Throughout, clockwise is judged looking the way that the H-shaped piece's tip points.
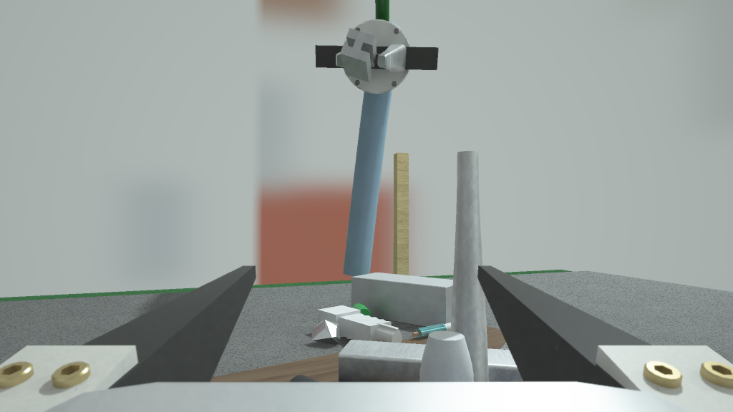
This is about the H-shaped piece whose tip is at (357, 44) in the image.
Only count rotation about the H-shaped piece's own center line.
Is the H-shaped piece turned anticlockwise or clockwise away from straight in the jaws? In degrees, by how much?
17° anticlockwise
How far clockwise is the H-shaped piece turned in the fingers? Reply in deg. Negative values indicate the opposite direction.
-17
